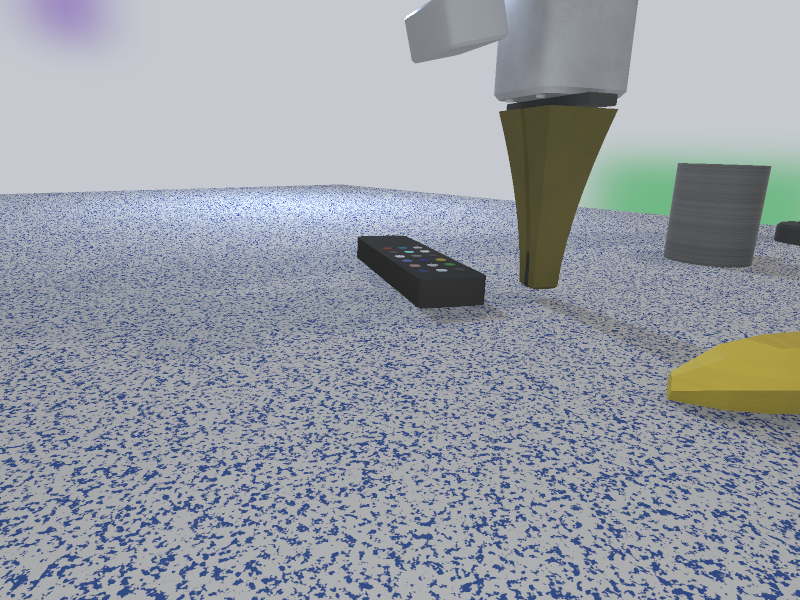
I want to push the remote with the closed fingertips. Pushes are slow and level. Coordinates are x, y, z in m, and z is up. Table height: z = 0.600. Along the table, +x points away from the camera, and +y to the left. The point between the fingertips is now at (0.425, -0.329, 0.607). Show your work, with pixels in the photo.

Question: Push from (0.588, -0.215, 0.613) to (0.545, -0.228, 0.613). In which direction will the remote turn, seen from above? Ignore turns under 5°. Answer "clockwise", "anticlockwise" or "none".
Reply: Center of mass: (410, 264)
Path: (370, 234) to (383, 242)
The line of the push goes through the center of mass.
That leaves almost no lever to turn it.
Answer: none
